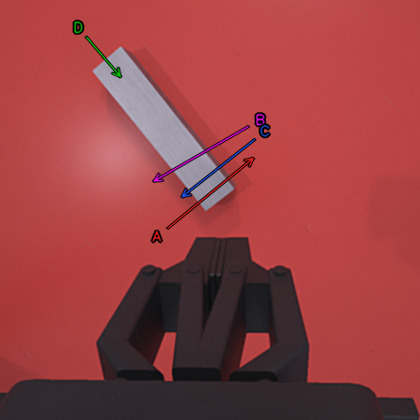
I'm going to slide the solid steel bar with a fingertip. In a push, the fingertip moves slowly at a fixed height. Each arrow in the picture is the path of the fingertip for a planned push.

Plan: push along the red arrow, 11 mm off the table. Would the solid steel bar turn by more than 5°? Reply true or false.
true
